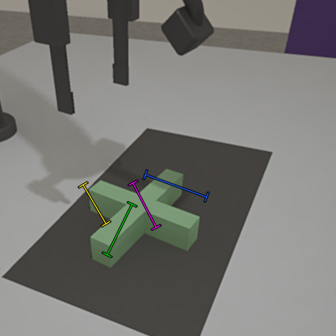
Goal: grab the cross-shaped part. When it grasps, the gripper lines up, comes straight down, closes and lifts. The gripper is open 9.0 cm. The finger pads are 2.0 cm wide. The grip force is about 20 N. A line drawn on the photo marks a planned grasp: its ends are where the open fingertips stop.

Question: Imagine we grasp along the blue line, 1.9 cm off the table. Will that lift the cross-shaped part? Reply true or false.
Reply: true
